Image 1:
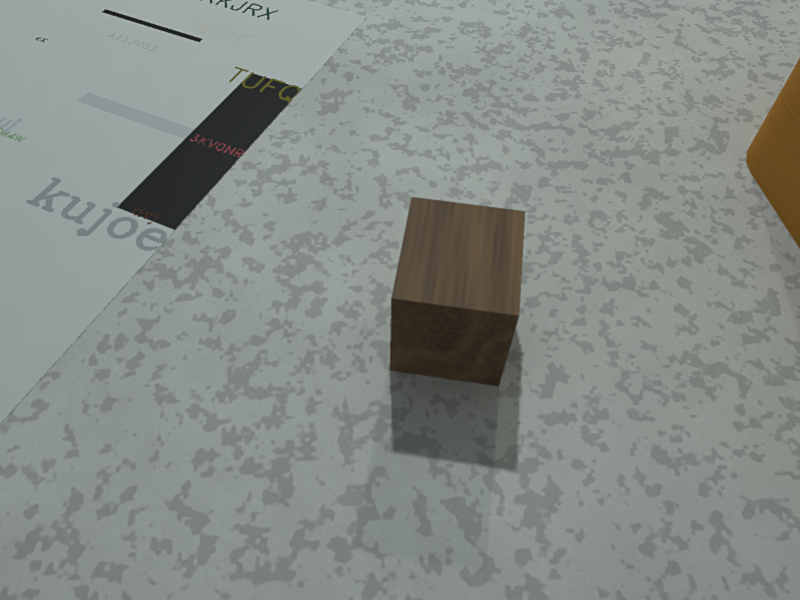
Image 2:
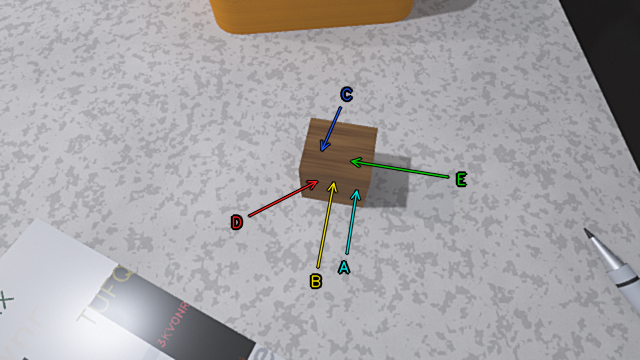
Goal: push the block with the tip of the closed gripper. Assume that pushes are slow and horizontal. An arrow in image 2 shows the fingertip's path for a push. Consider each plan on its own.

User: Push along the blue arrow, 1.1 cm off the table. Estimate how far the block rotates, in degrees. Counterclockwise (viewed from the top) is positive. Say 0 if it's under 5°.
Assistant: 14

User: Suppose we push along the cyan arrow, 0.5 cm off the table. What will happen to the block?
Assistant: It slides, and turns counterclockwise by about 25° (seen from above).
